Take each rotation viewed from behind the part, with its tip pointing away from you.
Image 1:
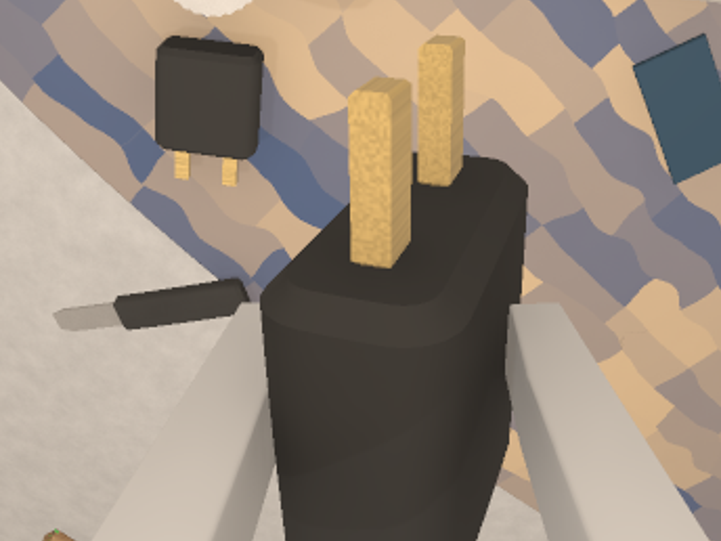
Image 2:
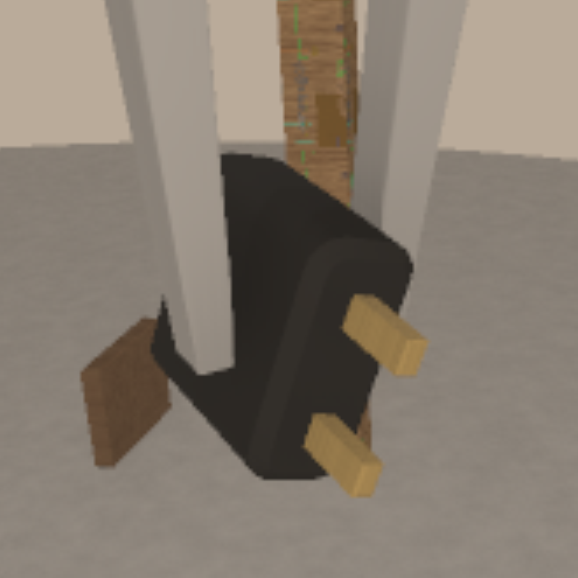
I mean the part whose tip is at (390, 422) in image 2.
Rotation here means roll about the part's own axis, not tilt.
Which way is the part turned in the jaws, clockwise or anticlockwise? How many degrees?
18 degrees anticlockwise
